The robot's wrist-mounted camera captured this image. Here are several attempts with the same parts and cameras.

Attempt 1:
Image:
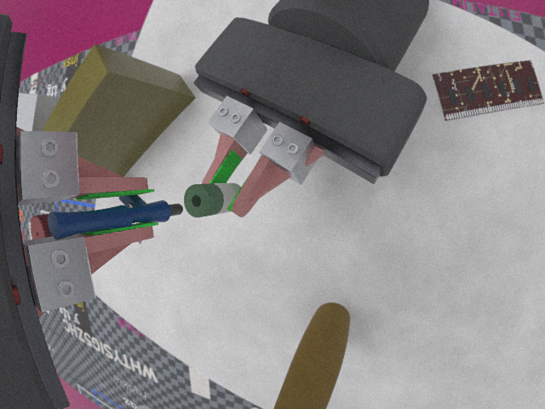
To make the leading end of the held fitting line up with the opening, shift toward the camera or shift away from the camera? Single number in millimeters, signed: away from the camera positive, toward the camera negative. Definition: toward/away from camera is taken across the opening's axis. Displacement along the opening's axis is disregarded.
0.0
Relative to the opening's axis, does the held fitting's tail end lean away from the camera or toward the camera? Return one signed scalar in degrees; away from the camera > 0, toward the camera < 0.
0
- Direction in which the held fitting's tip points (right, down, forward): [0.44, -0.06, 0.90]
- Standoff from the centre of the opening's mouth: 10.6 mm

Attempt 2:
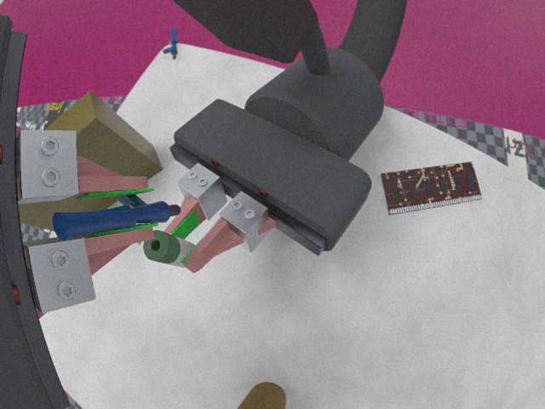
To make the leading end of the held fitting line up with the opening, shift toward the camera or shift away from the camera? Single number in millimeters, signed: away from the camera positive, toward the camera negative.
12.7
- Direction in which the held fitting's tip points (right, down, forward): [0.35, -0.06, 0.94]
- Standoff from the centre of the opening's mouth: 12.2 mm

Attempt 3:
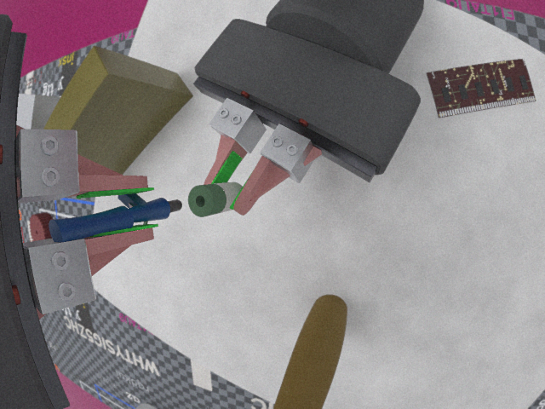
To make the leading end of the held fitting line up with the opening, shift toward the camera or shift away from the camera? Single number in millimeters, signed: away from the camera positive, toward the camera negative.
1.6
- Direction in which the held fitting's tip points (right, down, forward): [0.42, -0.13, 0.90]
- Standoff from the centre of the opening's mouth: 15.8 mm

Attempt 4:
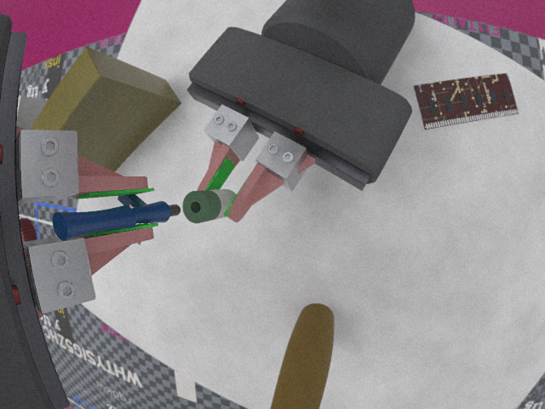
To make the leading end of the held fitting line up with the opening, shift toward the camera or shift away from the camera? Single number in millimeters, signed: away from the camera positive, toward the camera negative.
0.0
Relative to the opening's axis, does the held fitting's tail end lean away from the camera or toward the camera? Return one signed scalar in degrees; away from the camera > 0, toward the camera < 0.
0
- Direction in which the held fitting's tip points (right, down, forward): [0.35, -0.06, 0.94]
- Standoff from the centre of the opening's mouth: 13.0 mm
